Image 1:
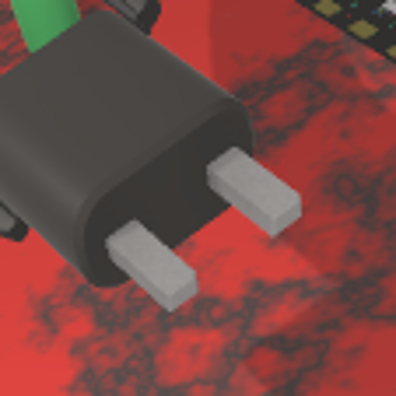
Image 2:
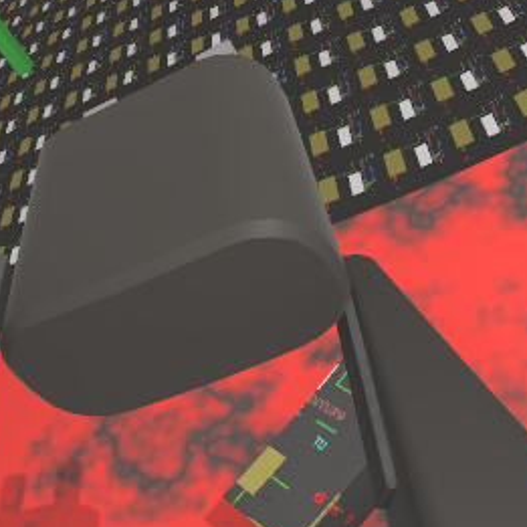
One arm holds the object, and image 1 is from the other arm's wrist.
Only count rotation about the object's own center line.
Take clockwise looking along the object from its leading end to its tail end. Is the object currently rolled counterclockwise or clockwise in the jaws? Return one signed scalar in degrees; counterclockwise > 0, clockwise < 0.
-29

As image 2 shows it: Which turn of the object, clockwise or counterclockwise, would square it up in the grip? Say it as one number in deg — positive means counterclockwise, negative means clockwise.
-29

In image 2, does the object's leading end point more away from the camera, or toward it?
Away

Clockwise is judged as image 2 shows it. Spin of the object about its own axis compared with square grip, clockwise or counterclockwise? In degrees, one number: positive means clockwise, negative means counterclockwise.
-29
